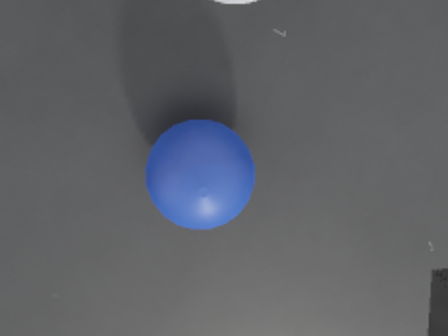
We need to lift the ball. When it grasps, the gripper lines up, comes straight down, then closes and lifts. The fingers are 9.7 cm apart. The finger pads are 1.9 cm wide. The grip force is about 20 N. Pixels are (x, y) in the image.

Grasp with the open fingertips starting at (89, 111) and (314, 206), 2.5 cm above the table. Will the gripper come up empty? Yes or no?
No
